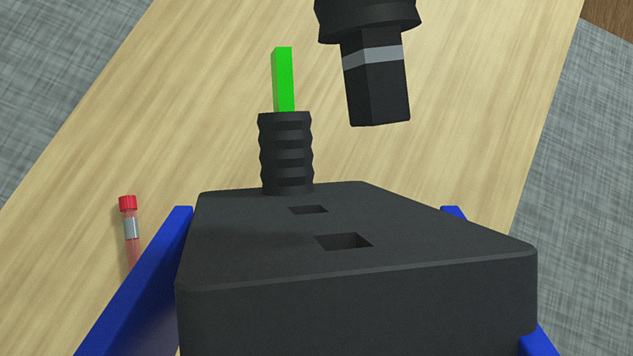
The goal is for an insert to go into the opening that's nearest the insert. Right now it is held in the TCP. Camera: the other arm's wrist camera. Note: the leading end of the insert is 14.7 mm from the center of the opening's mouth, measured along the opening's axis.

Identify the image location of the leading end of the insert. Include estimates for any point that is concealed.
(379, 123)
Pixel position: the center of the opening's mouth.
(341, 240)
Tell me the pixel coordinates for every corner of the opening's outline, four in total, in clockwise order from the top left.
(312, 235), (355, 231), (374, 246), (325, 251)
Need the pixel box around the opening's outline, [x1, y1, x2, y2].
[312, 231, 374, 251]
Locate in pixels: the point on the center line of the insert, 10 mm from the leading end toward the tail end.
(369, 43)
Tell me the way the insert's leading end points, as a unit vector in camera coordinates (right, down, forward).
[0.14, 0.98, 0.13]
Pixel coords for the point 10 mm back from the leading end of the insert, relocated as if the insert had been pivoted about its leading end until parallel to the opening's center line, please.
(376, 43)
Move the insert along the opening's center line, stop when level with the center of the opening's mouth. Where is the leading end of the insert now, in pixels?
(383, 237)
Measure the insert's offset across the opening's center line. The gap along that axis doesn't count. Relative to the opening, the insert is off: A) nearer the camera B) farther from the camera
B
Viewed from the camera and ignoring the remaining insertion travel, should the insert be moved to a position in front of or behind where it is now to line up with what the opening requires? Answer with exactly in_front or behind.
in_front
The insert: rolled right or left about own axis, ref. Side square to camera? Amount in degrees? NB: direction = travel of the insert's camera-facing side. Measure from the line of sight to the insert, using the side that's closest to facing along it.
25° right
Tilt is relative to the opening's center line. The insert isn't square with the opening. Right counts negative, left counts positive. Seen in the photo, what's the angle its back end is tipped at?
5°
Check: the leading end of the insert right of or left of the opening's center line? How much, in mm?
5 mm right
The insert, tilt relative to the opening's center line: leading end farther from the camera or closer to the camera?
Farther
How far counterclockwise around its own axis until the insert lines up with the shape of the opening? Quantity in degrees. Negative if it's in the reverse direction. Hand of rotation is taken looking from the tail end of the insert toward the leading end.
-6
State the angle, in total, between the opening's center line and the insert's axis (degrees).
5
